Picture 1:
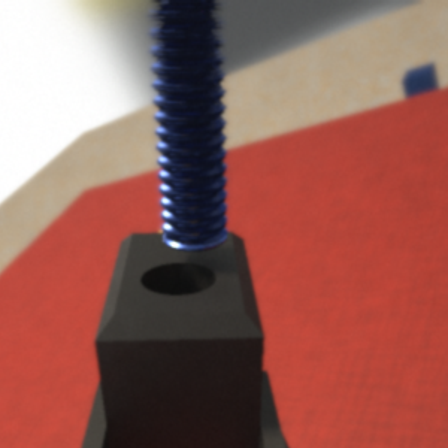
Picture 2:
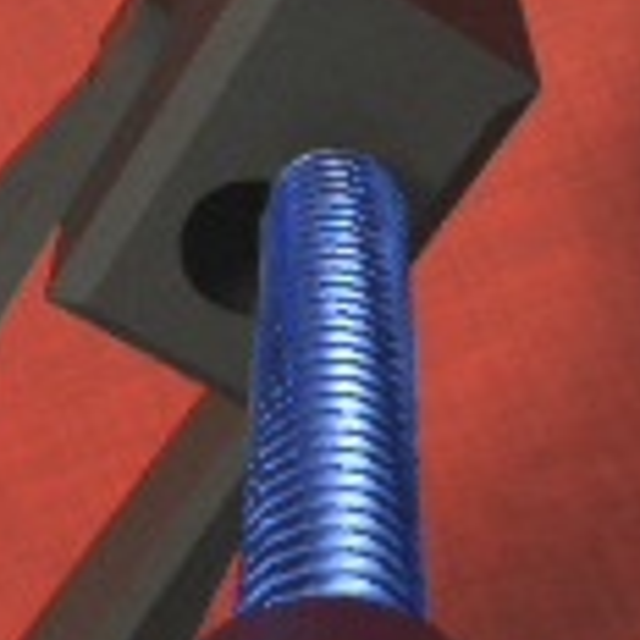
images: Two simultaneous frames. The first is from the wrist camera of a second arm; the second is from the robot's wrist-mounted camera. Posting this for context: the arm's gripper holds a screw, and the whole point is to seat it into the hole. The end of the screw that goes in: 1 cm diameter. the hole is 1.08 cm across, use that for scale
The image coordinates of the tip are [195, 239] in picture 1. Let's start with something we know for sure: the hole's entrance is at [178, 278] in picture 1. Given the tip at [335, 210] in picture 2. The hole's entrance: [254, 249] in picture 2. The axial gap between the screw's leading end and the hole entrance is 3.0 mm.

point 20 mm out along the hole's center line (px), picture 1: [172, 129]
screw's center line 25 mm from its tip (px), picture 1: [187, 50]
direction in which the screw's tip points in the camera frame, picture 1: [0.02, 0.83, 0.56]
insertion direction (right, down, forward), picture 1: [0.01, 0.83, 0.55]
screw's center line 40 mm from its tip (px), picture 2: [331, 525]
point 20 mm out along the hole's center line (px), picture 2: [248, 386]
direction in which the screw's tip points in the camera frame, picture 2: [-0.01, -0.59, 0.81]
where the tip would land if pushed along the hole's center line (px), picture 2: [335, 192]
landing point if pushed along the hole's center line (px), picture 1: [195, 258]
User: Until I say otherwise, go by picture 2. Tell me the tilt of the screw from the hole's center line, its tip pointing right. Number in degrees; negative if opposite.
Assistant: 1.2
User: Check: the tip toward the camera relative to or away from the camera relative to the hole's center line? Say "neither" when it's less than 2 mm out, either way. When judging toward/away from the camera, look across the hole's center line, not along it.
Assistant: toward
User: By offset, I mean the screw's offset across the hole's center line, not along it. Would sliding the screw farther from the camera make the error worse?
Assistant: No
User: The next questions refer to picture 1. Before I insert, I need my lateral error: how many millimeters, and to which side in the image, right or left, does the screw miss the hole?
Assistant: 3 mm, right
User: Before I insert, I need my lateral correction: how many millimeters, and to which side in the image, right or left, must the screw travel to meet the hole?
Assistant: 3 mm, left
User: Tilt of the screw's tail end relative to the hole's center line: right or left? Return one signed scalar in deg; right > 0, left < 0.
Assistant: -1.0
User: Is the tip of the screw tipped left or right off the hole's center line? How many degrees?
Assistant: right, 1.0°
